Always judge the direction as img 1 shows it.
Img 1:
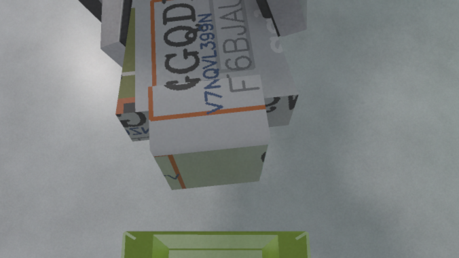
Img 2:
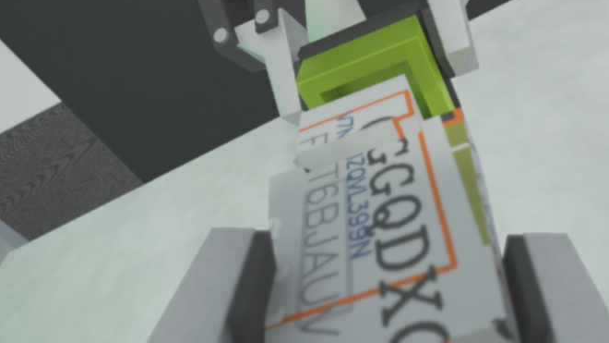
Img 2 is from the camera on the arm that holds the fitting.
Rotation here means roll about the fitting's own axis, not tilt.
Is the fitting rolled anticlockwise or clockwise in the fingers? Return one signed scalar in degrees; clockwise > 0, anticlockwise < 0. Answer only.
+21.6

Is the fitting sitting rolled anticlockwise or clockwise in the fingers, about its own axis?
Clockwise

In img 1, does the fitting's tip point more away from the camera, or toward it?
Toward
